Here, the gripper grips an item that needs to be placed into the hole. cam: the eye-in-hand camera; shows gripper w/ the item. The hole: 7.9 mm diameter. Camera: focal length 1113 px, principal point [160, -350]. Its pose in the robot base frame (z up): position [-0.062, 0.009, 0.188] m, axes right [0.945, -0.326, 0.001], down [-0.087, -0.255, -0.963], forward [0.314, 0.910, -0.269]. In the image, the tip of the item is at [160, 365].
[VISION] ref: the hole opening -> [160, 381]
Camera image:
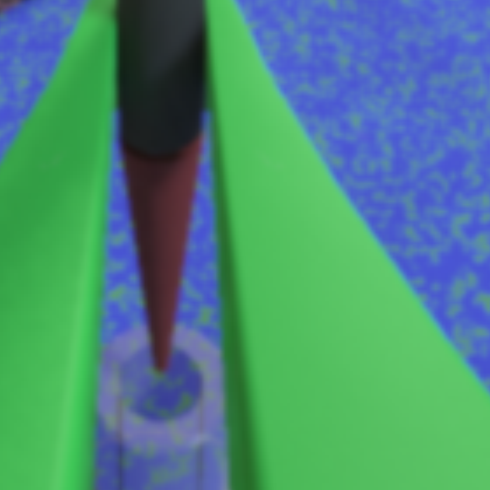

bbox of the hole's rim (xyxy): [117, 344, 203, 421]
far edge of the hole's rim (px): [160, 344]
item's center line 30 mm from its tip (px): [160, 75]
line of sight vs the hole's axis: 41°
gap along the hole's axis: 2.7 mm
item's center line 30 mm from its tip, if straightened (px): [161, 79]
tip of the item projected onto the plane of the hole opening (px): [160, 389]
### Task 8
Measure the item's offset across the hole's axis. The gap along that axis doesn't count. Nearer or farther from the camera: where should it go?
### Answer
farther
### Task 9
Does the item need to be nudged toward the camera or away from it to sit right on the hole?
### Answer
Away from it
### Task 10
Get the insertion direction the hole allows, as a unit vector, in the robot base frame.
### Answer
[0.00, 0.00, -1.00]
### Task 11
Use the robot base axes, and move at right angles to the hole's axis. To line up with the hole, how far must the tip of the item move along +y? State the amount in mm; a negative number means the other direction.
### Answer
0.7
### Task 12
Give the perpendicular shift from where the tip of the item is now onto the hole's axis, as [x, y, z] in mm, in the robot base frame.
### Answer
[0.2, 0.7, 0.0]
